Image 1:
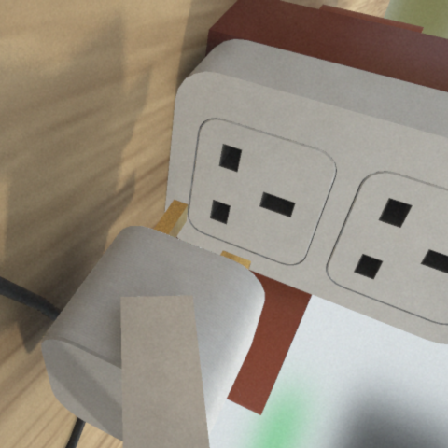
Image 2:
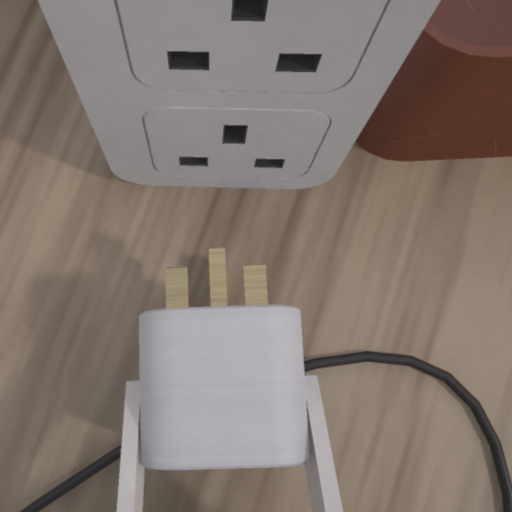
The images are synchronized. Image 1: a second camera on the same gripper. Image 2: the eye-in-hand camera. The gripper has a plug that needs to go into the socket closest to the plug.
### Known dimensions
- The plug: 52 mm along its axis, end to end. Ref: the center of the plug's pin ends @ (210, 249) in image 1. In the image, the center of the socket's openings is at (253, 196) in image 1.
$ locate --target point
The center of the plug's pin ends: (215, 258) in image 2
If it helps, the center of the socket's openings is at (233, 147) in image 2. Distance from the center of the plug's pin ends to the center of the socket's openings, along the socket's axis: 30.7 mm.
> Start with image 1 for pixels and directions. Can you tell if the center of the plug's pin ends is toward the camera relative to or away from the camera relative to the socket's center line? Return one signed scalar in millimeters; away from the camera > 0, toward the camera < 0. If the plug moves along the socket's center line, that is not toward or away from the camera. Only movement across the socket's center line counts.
-3.2

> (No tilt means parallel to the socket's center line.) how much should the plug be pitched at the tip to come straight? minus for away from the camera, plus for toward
-4°

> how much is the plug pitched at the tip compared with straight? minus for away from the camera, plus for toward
+4°
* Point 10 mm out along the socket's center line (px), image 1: (241, 215)
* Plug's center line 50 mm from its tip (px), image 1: (121, 401)
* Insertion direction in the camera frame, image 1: [0.49, -0.64, 0.60]
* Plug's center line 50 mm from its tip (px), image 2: (223, 451)
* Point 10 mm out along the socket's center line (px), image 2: (232, 182)
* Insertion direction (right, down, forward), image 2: [0.04, -0.99, 0.16]
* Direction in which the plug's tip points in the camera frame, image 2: [-0.03, -0.99, 0.17]
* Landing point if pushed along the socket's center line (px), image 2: (219, 150)
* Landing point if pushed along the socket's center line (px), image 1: (250, 185)

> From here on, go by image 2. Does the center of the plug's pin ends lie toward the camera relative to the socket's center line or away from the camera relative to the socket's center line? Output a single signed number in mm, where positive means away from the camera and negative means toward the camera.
1.6

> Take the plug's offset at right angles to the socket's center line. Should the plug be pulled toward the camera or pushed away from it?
pulled
